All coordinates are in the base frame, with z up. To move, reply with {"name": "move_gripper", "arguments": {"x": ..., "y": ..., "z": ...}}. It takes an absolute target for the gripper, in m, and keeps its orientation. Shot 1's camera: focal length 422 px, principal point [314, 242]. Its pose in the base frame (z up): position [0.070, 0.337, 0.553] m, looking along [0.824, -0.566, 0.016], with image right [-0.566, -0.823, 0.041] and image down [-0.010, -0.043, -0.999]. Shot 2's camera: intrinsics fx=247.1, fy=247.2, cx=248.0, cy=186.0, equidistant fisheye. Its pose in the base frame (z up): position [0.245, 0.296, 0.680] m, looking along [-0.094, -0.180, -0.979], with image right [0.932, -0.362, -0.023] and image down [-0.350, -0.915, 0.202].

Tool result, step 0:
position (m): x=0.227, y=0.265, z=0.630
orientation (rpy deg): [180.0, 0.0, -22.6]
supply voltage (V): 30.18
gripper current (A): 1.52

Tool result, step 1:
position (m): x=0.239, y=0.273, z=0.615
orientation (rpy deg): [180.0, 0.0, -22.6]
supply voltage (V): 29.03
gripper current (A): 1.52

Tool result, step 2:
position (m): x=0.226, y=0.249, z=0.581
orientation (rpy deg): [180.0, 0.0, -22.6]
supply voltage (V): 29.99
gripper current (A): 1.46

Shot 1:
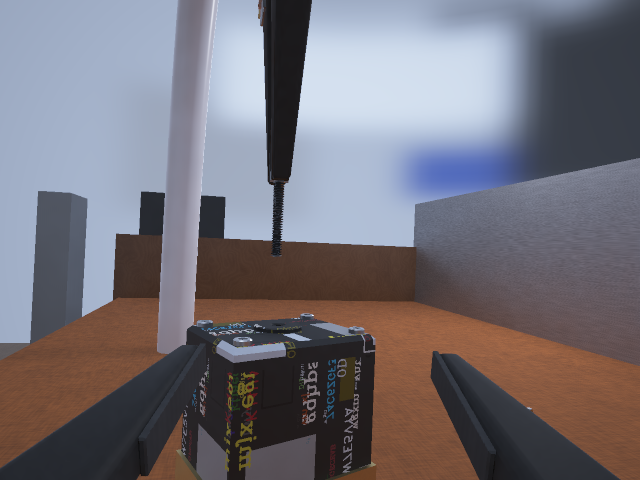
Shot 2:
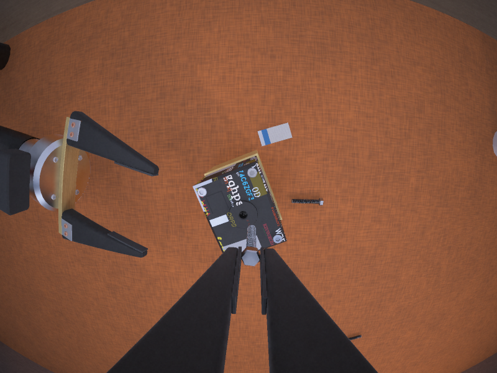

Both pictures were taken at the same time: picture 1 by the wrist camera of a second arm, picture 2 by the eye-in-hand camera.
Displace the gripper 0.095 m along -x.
{"name": "move_gripper", "arguments": {"x": 0.131, "y": 0.249, "z": 0.581}}

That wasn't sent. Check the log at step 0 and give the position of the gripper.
x=0.227, y=0.265, z=0.630

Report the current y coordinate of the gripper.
0.249 m
